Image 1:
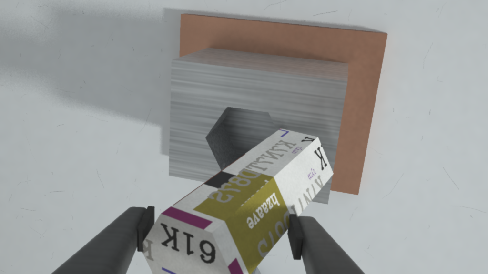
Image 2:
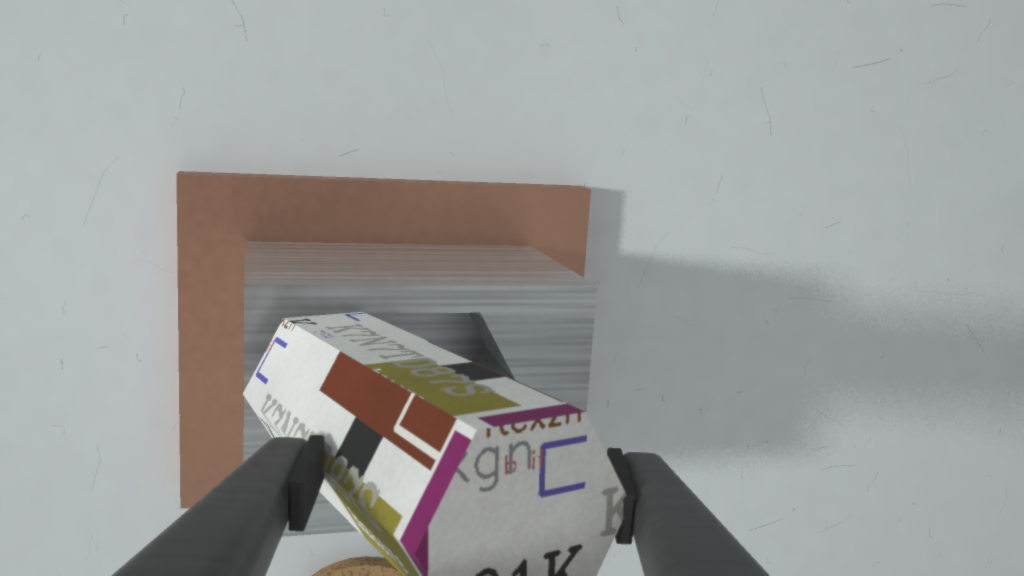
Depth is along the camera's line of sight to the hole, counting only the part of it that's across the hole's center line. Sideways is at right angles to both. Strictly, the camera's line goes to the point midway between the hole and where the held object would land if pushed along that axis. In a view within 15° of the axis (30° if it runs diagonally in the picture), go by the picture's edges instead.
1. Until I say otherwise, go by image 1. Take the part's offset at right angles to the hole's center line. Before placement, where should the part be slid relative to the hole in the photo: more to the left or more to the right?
It should be slid more to the left.

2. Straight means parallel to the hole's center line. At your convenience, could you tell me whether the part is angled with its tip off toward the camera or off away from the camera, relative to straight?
Toward

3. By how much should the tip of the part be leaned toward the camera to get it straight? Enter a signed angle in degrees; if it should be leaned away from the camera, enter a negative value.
-9°

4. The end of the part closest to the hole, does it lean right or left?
It leans right.

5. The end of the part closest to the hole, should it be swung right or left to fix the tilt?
It should be swung left.
